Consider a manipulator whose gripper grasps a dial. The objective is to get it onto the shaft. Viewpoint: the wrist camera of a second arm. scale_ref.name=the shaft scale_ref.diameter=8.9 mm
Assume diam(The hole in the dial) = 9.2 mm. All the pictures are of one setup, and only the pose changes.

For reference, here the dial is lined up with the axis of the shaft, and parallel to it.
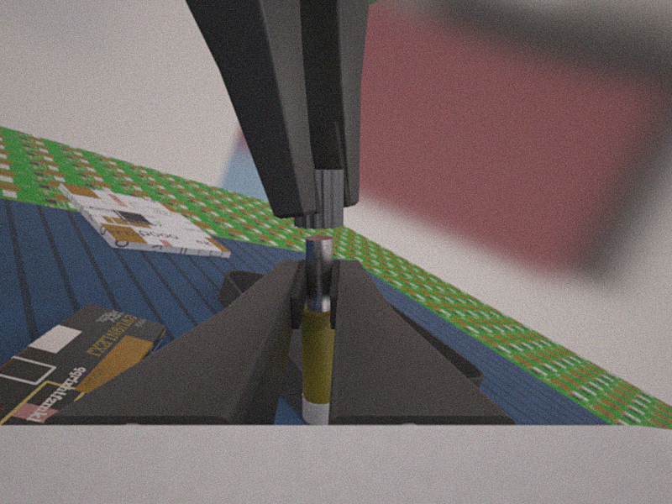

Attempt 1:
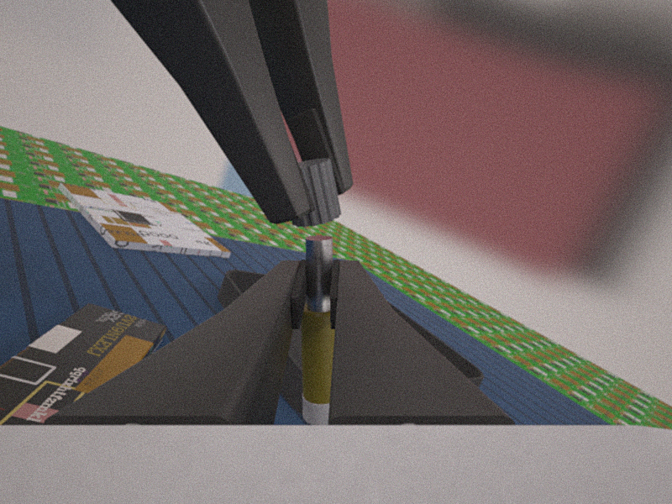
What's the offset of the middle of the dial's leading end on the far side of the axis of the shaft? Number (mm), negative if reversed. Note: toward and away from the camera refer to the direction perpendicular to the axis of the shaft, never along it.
-1.2

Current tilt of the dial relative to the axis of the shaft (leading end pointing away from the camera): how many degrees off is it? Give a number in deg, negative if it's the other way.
7

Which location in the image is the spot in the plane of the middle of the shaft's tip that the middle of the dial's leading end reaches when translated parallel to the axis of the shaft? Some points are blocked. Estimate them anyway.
[317, 238]

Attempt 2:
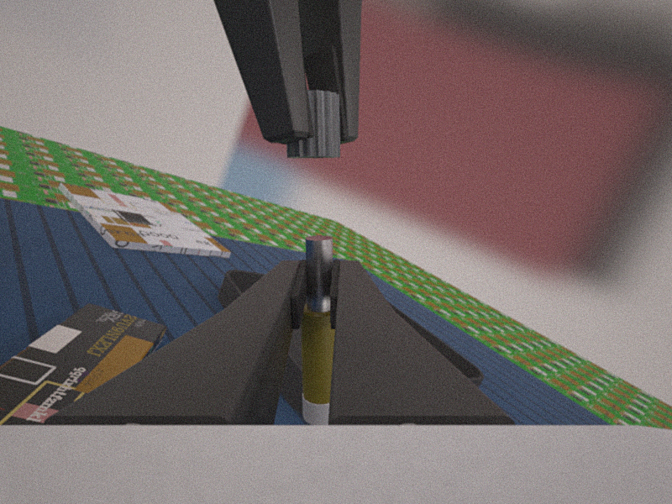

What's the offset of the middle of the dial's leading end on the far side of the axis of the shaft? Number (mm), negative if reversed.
-3.9

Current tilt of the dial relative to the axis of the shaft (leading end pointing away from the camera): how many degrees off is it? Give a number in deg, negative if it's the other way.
-2

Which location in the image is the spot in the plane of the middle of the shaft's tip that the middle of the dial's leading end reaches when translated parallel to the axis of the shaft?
[315, 240]

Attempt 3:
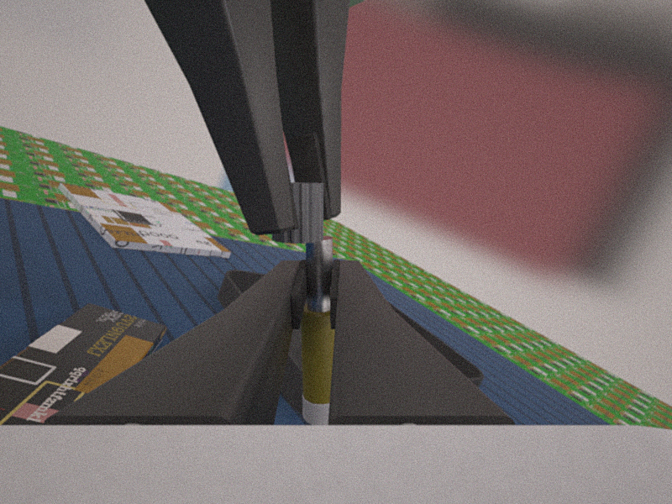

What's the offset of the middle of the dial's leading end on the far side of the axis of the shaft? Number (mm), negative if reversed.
-3.7

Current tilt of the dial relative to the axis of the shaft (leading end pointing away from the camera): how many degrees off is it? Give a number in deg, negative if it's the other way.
-2

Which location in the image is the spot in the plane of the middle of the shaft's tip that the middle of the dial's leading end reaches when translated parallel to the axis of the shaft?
[297, 240]

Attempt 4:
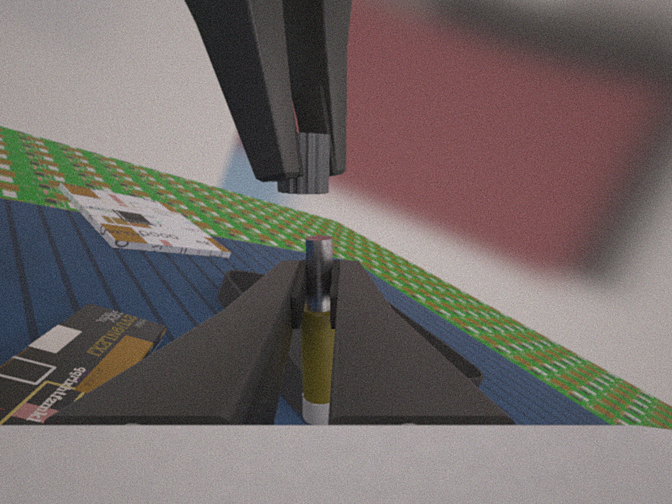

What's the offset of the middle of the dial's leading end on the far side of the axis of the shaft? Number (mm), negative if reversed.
-0.5

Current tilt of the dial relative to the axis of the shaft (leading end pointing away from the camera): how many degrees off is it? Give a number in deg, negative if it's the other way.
1

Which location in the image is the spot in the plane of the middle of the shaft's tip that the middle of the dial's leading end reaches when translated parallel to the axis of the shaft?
[304, 238]

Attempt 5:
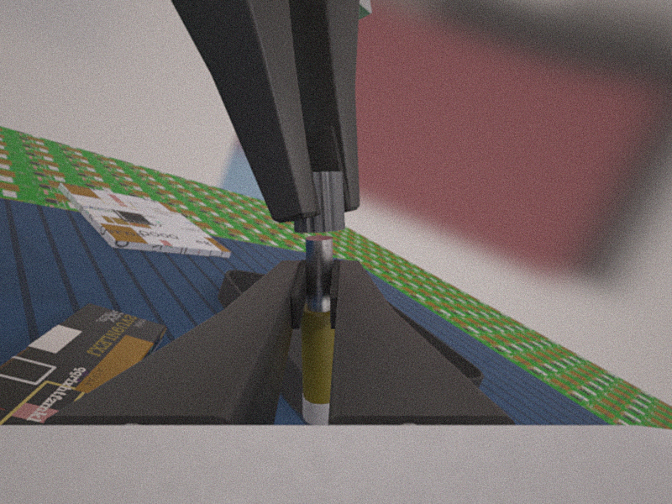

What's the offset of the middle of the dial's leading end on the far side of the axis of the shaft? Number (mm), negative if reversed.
-4.3

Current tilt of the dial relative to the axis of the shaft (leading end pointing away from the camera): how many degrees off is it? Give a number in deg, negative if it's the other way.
-5

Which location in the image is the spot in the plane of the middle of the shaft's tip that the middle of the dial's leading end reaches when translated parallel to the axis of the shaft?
[319, 240]

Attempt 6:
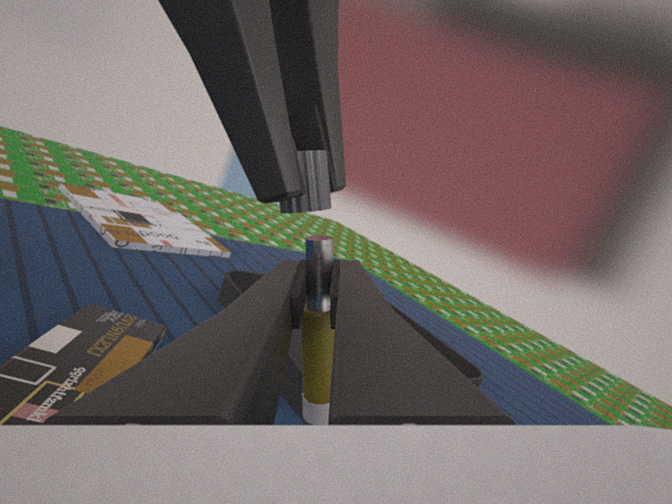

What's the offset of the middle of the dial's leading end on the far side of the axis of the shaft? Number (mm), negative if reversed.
-2.7

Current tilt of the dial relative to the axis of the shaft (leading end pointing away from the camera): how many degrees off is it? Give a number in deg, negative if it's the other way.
-3

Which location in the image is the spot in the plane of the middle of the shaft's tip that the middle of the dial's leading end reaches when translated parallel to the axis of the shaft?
[306, 239]

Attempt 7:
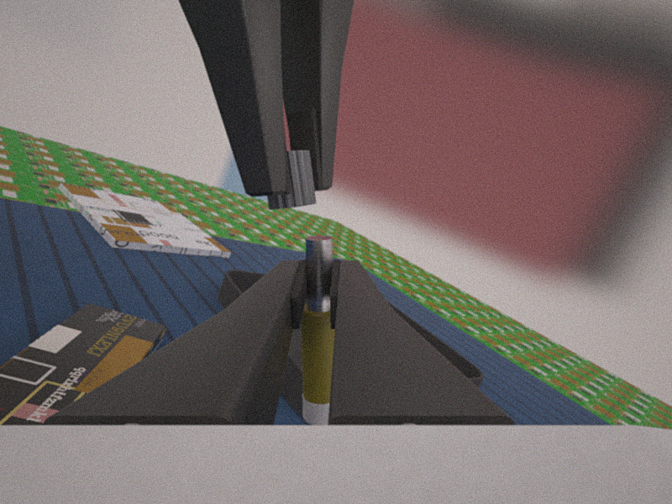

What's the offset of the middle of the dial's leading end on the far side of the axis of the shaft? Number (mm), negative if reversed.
7.9

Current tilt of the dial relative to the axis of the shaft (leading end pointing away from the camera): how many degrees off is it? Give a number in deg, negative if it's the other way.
-4

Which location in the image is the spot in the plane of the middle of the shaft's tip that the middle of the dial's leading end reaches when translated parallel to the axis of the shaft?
[293, 234]
